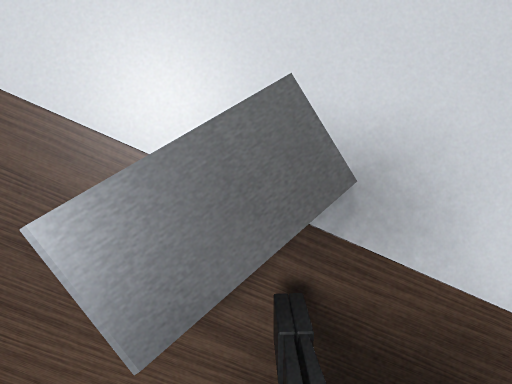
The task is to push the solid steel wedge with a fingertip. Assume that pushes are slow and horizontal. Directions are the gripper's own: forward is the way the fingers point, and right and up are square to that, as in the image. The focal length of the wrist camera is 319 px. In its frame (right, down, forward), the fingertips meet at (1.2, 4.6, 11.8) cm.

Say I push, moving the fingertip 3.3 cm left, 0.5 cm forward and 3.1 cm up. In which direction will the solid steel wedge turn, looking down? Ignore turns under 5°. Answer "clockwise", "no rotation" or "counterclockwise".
clockwise
